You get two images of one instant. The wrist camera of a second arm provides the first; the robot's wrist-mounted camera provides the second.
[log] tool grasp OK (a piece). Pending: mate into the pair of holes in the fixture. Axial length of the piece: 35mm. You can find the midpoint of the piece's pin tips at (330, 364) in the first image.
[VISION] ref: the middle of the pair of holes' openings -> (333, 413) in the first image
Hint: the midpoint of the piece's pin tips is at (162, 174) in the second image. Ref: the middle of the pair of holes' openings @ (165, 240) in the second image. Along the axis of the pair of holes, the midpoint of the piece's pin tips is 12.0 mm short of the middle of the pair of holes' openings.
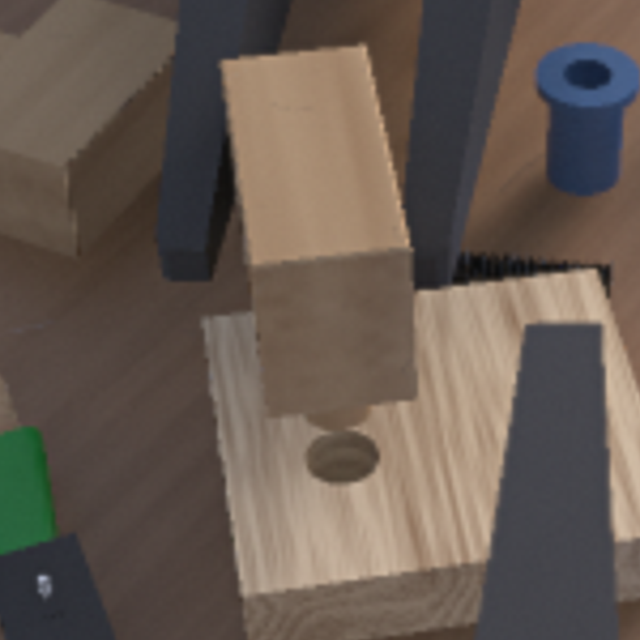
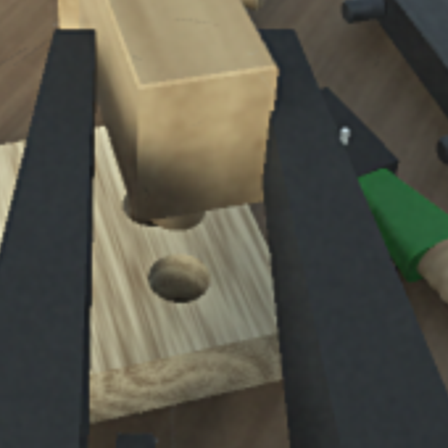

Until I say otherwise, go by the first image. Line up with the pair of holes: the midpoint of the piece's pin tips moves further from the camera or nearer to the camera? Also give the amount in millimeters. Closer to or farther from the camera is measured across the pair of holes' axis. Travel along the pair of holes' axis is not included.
3 mm further
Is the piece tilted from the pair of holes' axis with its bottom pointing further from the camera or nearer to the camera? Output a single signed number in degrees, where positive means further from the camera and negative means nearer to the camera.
0
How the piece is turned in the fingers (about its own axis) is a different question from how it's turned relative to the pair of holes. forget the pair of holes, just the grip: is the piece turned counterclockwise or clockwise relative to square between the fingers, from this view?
counterclockwise
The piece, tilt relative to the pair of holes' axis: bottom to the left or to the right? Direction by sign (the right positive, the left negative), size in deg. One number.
1
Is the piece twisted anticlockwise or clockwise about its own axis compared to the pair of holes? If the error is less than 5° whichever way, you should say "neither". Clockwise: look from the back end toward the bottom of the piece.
neither
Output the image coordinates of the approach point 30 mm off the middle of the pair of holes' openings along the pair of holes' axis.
(322, 244)
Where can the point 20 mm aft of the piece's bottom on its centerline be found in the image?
(319, 248)
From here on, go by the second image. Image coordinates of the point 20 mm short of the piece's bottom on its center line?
(165, 76)
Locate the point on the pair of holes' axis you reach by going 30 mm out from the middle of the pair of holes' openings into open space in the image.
(167, 99)
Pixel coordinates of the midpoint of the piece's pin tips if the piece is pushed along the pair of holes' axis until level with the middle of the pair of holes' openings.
(161, 226)
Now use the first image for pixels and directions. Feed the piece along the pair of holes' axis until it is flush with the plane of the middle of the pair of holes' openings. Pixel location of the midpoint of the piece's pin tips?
(334, 429)
